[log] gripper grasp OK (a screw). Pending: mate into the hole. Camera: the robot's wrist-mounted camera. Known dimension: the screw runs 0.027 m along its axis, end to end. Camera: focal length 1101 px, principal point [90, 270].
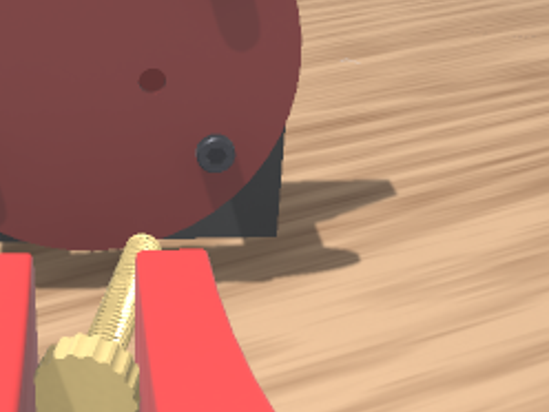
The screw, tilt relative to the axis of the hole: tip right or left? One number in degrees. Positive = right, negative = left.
14
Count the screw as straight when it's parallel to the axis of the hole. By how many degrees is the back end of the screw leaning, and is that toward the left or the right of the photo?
14°, toward the left.
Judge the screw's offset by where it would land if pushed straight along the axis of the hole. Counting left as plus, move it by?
-4 mm
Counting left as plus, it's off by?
4 mm
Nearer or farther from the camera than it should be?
nearer
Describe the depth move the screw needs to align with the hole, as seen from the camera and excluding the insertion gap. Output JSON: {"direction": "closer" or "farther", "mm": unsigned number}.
{"direction": "farther", "mm": 4}
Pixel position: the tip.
[143, 249]
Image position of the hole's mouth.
[152, 81]
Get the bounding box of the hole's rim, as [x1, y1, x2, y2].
[138, 68, 166, 94]
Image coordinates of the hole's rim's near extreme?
[150, 68]
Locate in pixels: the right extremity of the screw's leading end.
[161, 248]
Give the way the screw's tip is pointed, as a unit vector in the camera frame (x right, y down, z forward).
[0.23, -0.50, 0.84]
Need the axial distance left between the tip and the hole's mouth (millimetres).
57 mm
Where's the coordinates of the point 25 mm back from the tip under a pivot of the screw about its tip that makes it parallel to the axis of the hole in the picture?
[160, 390]
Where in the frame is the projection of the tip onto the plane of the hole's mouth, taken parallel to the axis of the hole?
[122, 63]
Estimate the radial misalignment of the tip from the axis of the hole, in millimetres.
5 mm
